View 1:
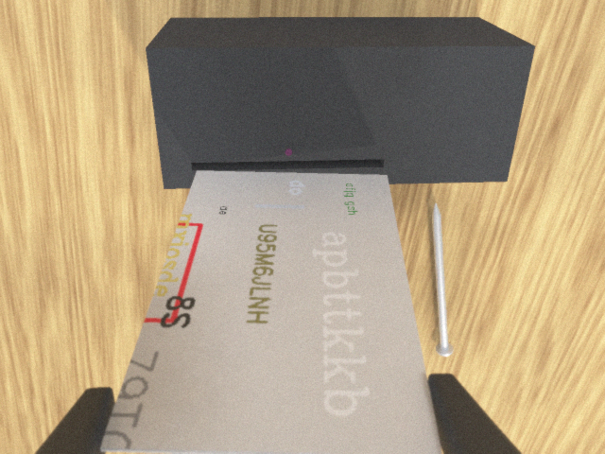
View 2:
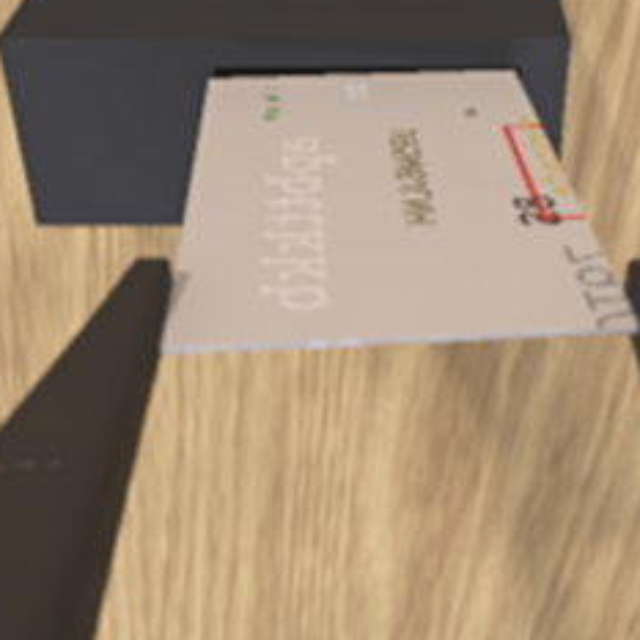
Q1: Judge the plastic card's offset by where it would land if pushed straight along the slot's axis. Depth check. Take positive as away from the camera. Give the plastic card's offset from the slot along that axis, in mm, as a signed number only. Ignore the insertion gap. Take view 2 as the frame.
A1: -1.0

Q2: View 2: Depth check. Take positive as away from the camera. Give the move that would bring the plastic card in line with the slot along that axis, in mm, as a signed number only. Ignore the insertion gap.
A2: +1.0

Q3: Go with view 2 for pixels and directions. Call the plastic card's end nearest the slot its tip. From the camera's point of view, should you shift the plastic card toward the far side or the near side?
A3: The far side

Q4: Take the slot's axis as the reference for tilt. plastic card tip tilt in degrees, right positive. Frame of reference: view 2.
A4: -4

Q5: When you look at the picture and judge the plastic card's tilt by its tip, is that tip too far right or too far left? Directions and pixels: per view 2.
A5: The tip is too far left.

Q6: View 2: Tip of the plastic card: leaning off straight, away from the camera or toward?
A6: Away

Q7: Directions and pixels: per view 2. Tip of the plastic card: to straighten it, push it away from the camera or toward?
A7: Toward

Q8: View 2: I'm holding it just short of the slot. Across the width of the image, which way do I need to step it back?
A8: To the right.

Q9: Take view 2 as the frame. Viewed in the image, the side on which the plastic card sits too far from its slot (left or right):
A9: Left

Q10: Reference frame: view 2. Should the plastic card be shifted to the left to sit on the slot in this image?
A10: No
